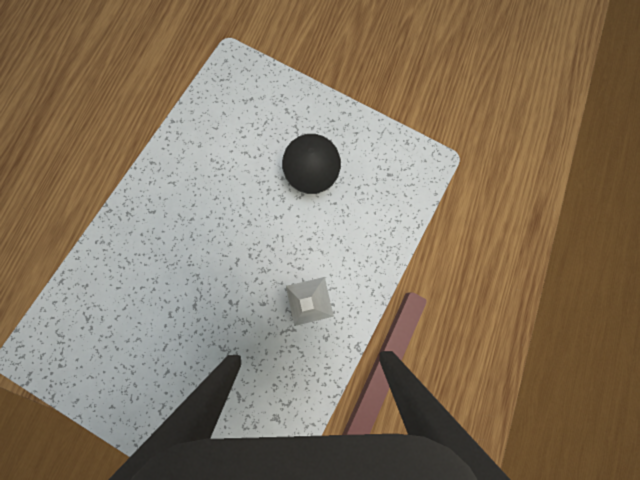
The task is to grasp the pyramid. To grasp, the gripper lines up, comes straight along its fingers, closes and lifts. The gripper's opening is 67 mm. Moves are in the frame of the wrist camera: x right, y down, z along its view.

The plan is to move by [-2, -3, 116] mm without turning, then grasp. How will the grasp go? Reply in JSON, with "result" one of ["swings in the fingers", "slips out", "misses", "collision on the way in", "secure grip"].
{"result": "secure grip"}
